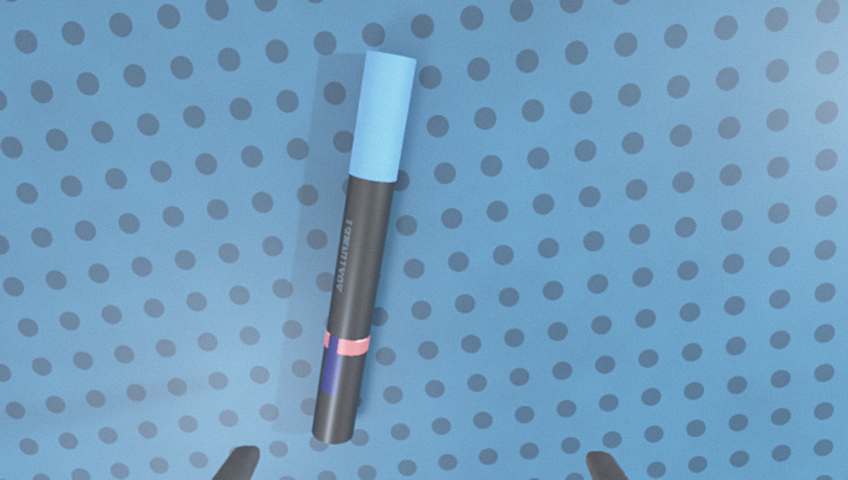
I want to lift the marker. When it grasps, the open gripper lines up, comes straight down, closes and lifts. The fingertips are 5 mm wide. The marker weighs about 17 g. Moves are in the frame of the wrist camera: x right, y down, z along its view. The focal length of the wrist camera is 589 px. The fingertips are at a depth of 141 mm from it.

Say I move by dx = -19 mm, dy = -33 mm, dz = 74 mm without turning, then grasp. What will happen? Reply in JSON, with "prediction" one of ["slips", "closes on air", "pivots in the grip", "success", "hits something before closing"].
{"prediction": "success"}

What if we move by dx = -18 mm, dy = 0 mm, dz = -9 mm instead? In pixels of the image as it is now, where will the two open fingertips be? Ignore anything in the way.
[169, 467] and [517, 473]

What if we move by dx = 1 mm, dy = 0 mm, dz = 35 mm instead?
[295, 410] and [556, 414]

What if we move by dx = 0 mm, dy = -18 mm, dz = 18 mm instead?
[278, 361] and [567, 366]

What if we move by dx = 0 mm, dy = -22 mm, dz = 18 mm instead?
[278, 347] and [567, 351]

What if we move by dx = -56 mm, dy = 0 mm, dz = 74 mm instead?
[161, 380] and [375, 383]
